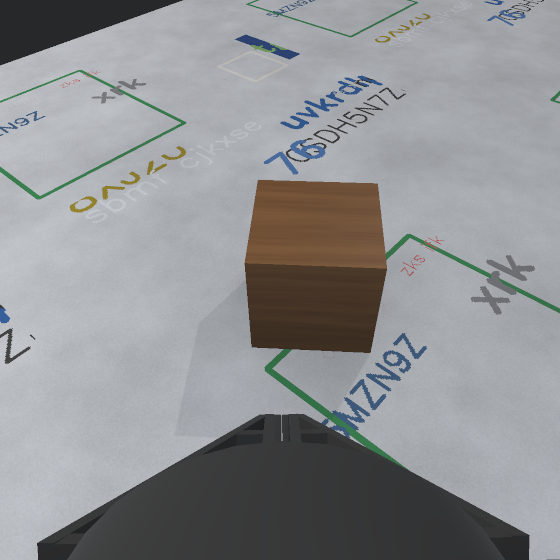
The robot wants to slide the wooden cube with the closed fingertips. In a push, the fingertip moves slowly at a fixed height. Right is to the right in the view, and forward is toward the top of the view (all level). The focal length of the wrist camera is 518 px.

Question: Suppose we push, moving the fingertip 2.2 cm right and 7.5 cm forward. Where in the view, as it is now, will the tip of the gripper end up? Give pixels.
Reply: [340, 252]

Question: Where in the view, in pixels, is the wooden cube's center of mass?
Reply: [314, 266]

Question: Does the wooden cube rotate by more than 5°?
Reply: Yes
